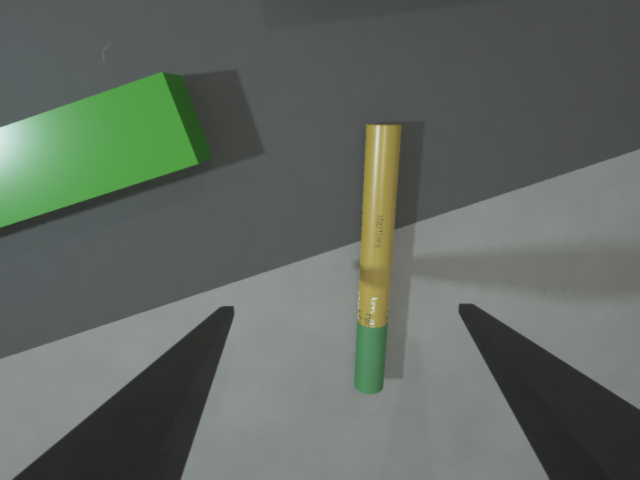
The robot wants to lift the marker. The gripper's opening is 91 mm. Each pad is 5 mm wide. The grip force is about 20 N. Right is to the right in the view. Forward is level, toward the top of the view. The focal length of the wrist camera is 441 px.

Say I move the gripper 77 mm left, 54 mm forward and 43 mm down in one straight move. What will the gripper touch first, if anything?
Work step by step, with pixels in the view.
Path of the gripper's tip: (346, 308) to (176, 161)
Height above the table: 55 mm to 12 mm
After 76 mm, a finger hits the bar at (98, 194).
Answer: The bar

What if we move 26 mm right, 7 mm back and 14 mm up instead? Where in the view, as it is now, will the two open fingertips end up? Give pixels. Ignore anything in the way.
(296, 343) and (534, 340)

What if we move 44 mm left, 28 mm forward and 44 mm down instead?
(156, 216) and (345, 214)

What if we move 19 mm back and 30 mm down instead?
(248, 316) and (436, 314)

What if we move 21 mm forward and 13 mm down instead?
(236, 250) and (454, 247)

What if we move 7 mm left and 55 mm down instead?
(241, 262) and (414, 260)

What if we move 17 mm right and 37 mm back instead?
(277, 388) and (488, 386)
